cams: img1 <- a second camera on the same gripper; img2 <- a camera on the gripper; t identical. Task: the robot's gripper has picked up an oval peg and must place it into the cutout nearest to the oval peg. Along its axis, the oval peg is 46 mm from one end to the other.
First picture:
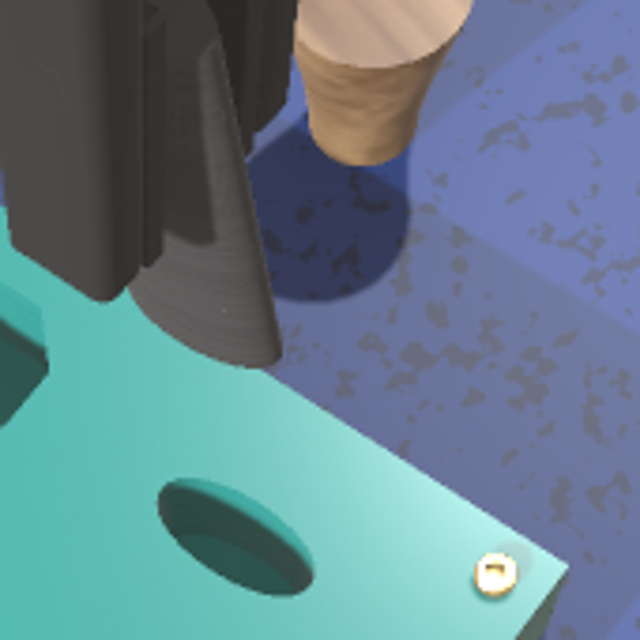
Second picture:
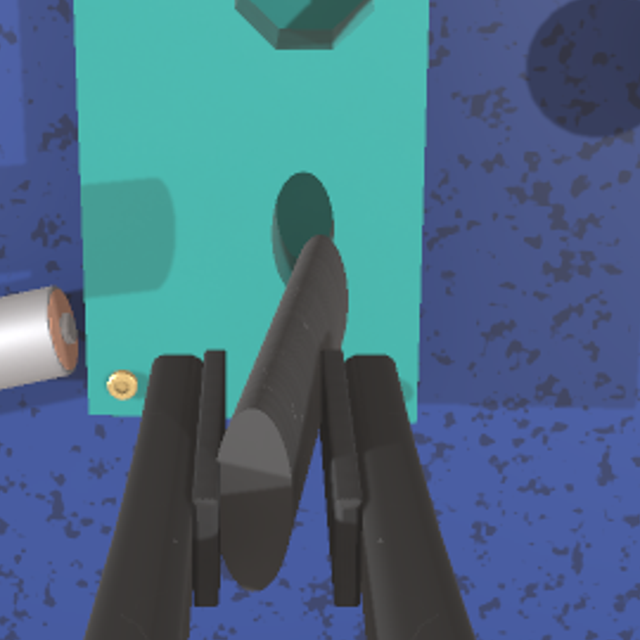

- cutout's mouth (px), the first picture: (235, 536)
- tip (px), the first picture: (203, 313)
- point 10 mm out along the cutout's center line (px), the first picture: (234, 493)
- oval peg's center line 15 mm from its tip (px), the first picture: (179, 226)
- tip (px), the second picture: (319, 302)
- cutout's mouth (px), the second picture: (303, 234)
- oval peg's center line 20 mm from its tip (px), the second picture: (296, 373)
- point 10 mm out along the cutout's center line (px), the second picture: (301, 260)
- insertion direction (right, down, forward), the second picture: [0.05, -0.24, 0.97]
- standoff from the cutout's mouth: 35.0 mm
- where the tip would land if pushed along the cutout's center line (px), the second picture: (321, 201)
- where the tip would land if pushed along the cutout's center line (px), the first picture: (211, 492)
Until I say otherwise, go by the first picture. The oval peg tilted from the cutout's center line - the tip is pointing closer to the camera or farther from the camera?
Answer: farther
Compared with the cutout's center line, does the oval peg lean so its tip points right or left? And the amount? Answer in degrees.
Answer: 6° right
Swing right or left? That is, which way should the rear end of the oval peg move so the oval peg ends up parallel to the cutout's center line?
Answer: right
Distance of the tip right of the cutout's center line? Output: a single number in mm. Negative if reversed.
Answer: -2.4
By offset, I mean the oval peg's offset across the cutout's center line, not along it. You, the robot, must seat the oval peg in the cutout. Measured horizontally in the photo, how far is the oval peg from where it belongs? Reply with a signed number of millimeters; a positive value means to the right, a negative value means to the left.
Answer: -2.4 mm
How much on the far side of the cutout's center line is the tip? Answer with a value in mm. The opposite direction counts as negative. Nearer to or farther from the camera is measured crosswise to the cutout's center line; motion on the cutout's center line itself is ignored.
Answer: 5.3
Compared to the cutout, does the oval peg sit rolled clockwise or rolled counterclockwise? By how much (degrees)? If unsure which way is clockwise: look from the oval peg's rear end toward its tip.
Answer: 0°
